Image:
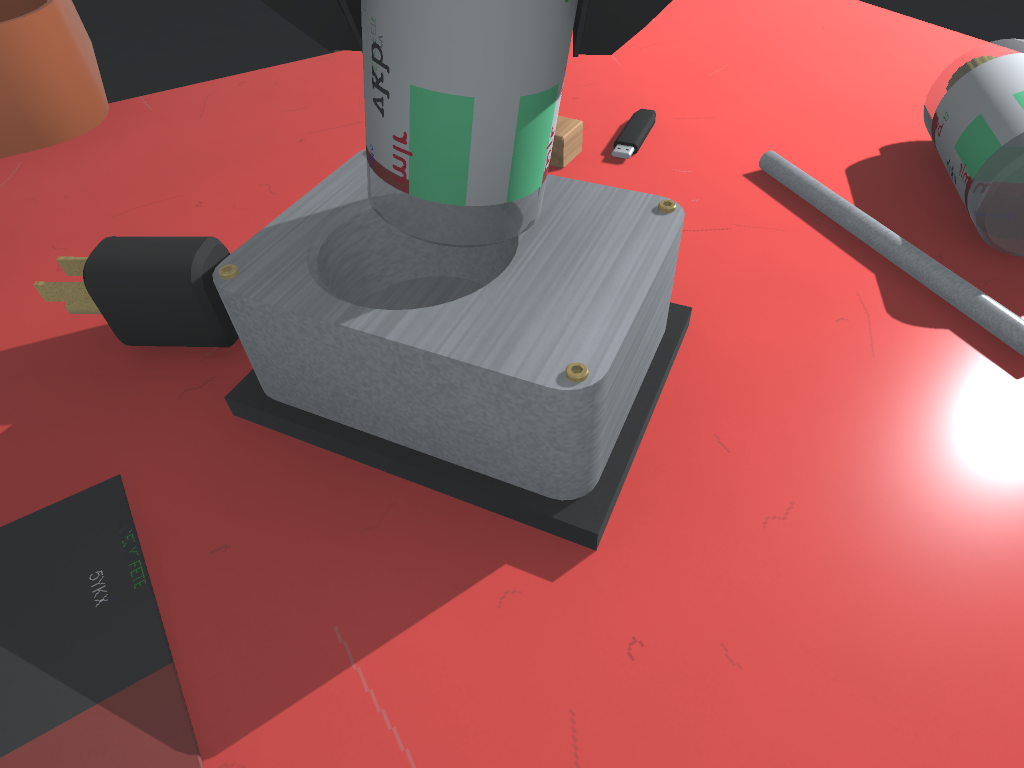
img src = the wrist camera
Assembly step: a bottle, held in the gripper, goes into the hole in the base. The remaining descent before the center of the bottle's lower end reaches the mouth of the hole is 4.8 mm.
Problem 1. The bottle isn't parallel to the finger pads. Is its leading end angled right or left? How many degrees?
Left, 7°
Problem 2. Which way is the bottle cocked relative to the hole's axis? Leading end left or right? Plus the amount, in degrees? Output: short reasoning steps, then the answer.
Leading end at [455, 202]
30 mm back along its center line: [463, 84]
If it were straight, that would be at [441, 84]
The difference has a component of 21.8 px right
At about 4.41 px/mm, that's 21.8 / 4.41 = 4.9 mm
Its top leans asin(4.9 / 30) = 9° that way, so its leading end points left
Final answer: Left, 9°
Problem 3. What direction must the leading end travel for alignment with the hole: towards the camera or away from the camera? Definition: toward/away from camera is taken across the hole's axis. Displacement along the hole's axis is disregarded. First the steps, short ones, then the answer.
Leading end at [455, 202], hole at [413, 242]
Gap along the axis ≈ 4.8 mm
Pushed straight in, it lands at [457, 218]
Its miss has a component of 18.0 px away from the camera
Scale that way ≈ 2.13 px/mm
Offset = 18.0 / 2.13 = 8.5 mm
Final answer: Towards
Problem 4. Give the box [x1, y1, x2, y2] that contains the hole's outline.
[314, 191, 510, 304]
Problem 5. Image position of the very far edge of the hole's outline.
[408, 192]
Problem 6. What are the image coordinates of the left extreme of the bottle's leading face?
[376, 200]
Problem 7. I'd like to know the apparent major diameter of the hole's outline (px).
196 px
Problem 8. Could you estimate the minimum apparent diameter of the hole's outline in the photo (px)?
110 px
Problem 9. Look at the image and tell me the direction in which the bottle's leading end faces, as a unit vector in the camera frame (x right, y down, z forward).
[-0.13, 0.69, 0.71]
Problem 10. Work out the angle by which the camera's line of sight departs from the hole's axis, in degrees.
57°
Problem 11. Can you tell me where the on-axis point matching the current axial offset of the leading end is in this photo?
[410, 225]
